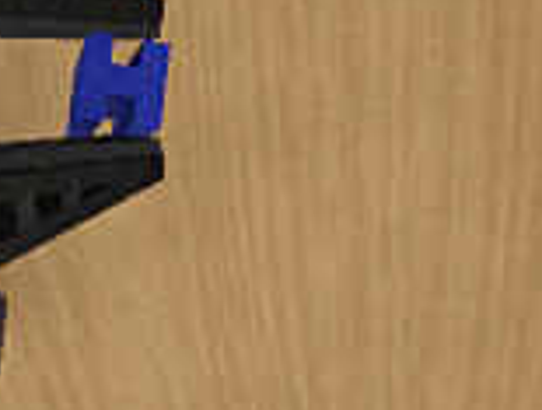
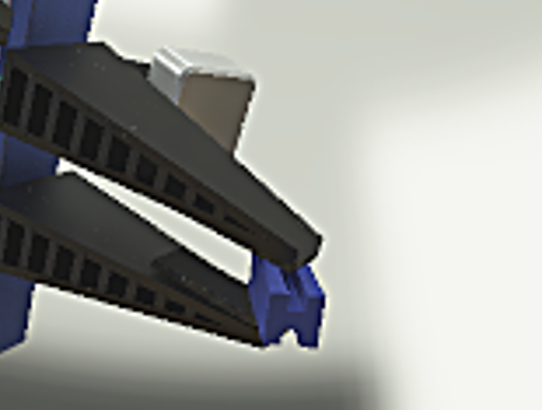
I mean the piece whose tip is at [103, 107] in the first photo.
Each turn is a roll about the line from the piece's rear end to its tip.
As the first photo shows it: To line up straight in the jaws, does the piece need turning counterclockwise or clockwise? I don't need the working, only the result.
counterclockwise

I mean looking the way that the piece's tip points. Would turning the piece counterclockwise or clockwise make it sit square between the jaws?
counterclockwise

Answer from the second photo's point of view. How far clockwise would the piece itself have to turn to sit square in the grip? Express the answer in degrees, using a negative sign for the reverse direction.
+9

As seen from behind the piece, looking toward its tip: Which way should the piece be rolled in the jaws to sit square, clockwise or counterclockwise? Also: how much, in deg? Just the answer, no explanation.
counterclockwise, 9°
